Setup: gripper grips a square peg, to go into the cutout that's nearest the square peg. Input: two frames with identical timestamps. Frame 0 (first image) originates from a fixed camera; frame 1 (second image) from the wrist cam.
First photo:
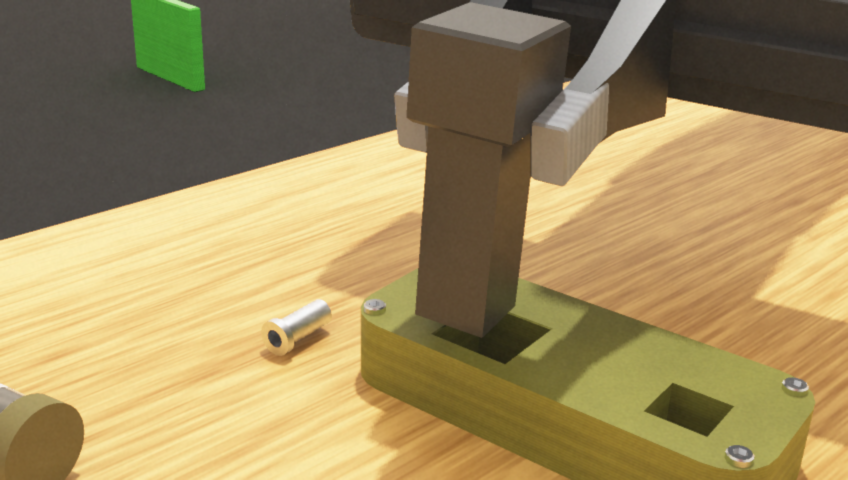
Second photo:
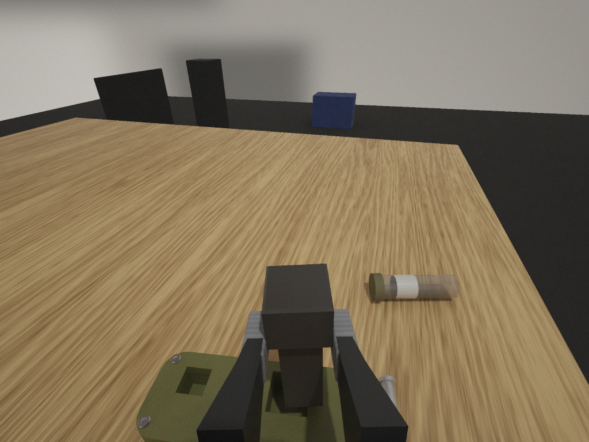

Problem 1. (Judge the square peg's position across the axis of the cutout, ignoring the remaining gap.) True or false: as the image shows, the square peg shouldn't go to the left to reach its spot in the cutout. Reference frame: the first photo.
True
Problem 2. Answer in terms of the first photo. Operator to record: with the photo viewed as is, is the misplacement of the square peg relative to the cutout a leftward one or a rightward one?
Leftward
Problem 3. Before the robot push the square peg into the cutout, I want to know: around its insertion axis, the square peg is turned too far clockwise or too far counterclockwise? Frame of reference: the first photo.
Too far counterclockwise
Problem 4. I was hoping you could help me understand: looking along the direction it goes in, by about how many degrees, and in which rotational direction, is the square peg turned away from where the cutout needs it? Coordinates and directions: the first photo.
8° counterclockwise
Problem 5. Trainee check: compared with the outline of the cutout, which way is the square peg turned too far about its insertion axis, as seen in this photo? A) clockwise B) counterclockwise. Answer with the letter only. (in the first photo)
B
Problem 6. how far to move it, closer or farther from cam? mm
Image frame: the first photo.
closer, 2.8 mm
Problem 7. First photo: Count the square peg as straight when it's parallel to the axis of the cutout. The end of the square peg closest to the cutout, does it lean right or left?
It leans left.
